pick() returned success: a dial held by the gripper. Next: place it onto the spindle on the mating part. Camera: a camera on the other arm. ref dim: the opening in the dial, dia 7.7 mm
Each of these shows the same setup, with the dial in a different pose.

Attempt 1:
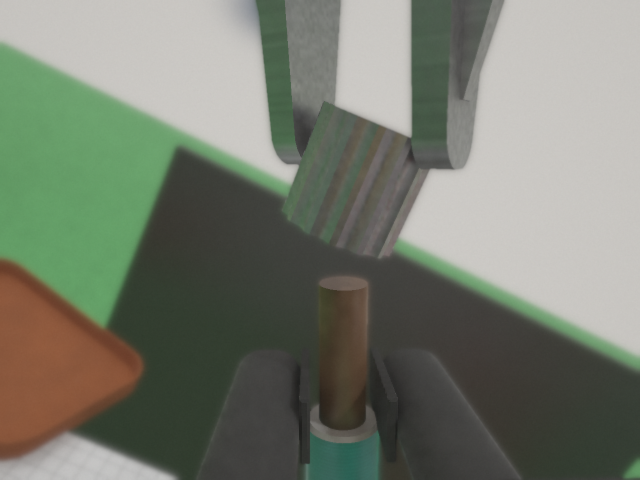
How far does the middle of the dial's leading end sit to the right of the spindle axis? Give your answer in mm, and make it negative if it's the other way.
-1
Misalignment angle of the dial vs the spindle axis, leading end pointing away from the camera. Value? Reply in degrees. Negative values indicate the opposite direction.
4
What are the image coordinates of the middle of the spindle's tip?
x=343, y=282
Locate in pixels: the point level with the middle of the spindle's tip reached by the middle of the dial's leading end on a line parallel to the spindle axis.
x=336, y=287
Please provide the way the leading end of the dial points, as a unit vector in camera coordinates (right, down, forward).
[-0.37, 0.89, 0.27]

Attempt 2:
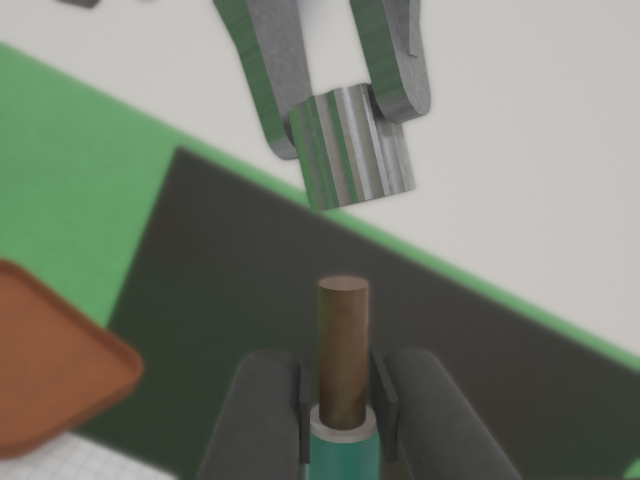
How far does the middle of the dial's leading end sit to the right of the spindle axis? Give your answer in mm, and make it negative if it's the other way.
3
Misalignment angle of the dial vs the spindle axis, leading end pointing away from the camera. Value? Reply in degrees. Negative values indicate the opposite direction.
-8
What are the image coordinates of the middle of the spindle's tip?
x=343, y=282
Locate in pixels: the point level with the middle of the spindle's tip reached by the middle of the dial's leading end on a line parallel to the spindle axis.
x=362, y=274
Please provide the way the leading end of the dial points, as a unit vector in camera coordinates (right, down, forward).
[0.23, 0.97, 0.04]

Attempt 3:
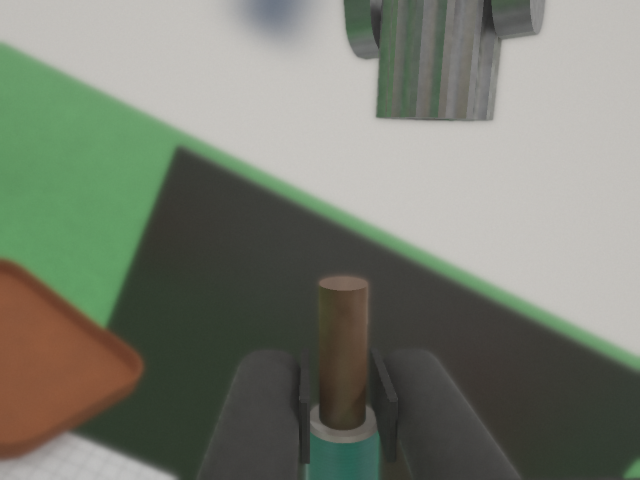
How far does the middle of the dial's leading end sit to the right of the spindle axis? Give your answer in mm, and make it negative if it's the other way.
12
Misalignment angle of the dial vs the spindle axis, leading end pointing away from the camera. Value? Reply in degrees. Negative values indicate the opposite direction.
1
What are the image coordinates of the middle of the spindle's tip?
x=343, y=282
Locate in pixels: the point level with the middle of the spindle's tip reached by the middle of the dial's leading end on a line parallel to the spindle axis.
x=425, y=278
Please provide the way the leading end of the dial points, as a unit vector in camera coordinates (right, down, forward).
[-0.03, 0.97, 0.22]

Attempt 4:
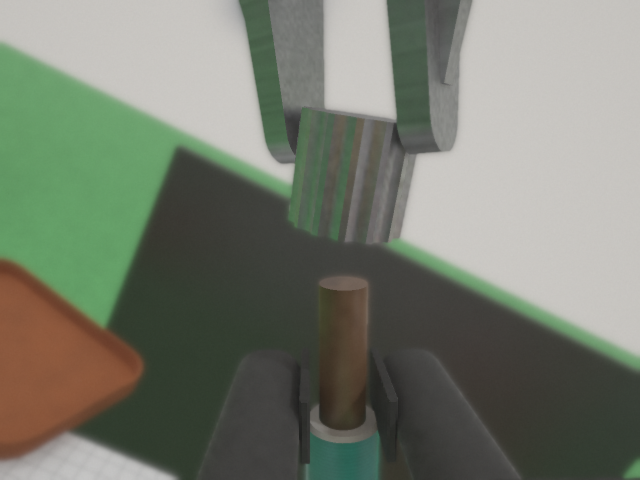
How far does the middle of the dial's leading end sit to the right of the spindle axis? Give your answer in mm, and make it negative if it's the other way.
0
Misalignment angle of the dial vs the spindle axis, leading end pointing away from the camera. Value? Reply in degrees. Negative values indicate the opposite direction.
5
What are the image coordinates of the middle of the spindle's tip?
x=343, y=282
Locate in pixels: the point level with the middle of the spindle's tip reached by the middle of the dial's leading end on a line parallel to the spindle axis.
x=343, y=282
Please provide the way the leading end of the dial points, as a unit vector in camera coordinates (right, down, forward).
[-0.14, 0.94, 0.30]

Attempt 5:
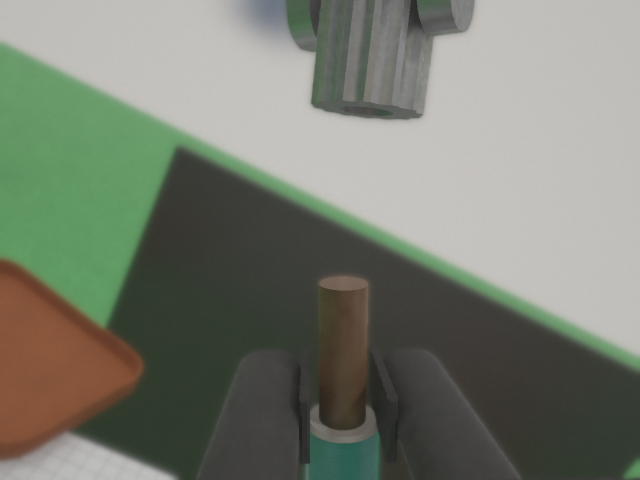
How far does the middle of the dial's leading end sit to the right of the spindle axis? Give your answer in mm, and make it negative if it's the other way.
3
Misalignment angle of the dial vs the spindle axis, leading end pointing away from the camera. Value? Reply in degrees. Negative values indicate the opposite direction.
-5
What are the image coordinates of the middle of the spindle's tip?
x=343, y=282
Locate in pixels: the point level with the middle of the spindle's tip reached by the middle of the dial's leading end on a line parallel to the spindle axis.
x=363, y=276
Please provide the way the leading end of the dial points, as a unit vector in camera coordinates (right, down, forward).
[-0.11, 0.99, 0.13]

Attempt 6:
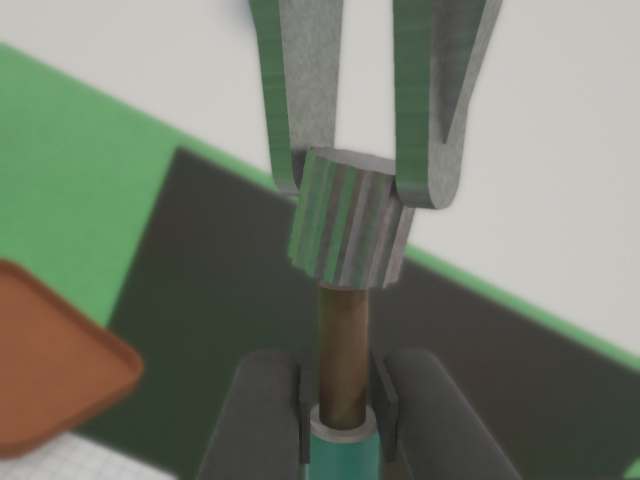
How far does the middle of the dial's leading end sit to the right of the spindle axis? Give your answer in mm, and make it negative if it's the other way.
0
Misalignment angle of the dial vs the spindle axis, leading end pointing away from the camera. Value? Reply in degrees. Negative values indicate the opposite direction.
6
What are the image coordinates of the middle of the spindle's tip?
x=343, y=282
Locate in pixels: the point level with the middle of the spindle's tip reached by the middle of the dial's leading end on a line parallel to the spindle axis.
x=342, y=282
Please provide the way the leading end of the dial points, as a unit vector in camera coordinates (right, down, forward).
[-0.19, 0.93, 0.32]

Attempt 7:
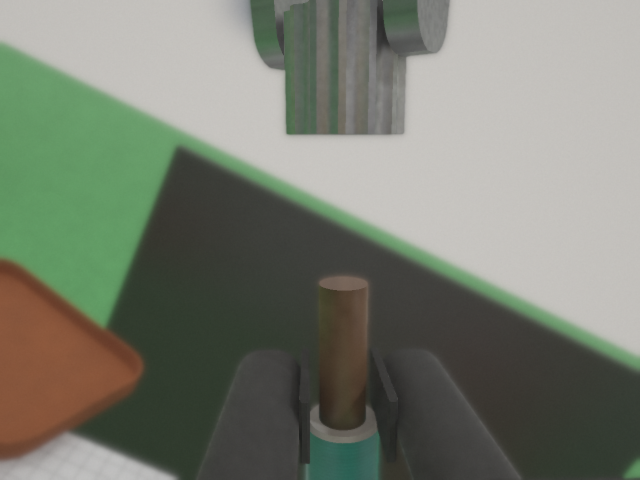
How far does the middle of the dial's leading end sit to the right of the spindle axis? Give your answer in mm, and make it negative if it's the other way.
0
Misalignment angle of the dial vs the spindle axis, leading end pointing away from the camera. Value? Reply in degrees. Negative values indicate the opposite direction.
0
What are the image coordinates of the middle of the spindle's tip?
x=343, y=282
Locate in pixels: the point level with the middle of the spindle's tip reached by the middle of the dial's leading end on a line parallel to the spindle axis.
x=343, y=282
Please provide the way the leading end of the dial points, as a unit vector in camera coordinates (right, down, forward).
[0.00, 0.98, 0.20]

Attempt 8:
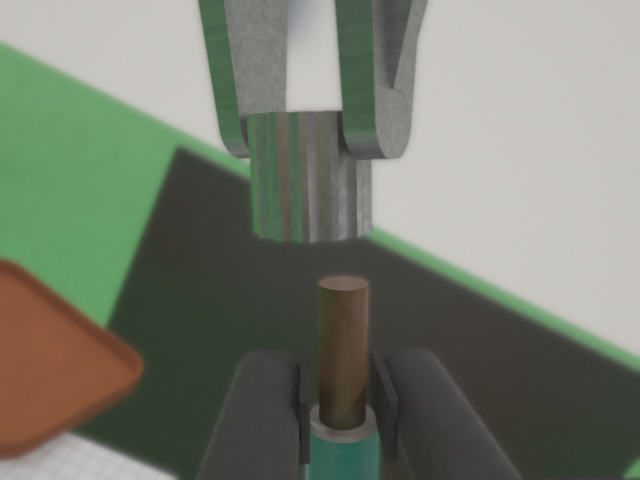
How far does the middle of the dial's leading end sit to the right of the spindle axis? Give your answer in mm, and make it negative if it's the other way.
-4
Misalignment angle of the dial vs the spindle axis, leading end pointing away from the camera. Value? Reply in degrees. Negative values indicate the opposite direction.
1
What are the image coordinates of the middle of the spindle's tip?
x=343, y=282
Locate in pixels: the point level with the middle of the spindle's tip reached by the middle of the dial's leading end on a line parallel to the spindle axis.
x=313, y=288
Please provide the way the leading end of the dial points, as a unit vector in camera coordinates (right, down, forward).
[0.03, 0.97, 0.22]
